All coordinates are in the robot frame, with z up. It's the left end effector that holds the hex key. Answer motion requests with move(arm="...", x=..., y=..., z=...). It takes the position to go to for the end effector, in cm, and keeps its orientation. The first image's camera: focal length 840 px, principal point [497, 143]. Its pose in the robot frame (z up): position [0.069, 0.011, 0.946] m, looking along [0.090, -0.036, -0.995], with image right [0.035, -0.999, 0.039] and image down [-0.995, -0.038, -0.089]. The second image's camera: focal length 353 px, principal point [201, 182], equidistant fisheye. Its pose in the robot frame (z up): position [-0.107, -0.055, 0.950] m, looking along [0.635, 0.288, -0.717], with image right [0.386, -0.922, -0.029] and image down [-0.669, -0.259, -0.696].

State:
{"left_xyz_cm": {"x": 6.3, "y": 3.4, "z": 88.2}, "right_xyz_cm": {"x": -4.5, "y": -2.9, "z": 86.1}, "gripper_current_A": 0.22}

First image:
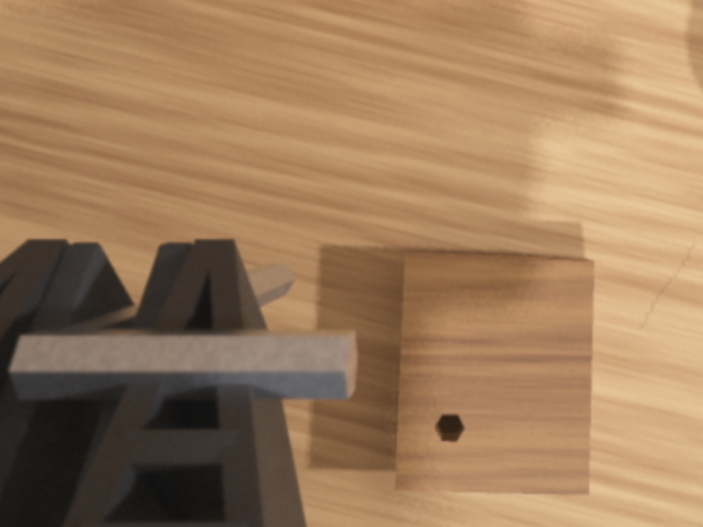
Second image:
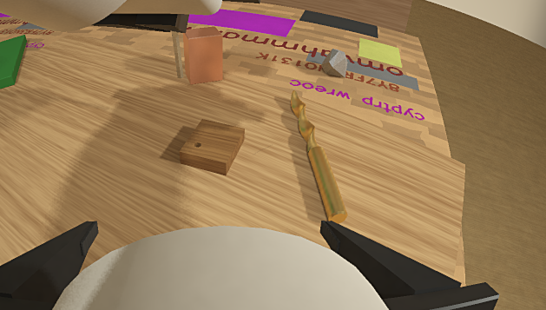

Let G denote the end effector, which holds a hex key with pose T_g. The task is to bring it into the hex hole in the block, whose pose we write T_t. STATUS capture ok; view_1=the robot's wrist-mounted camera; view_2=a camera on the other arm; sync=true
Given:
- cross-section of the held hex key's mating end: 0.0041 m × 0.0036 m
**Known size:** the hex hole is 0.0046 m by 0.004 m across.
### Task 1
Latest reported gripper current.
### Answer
0.22 A
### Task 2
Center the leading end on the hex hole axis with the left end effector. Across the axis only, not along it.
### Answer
move(arm="left", x=4.0, y=1.4, z=88.2)
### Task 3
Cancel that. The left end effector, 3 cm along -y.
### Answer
move(arm="left", x=6.3, y=0.4, z=88.2)
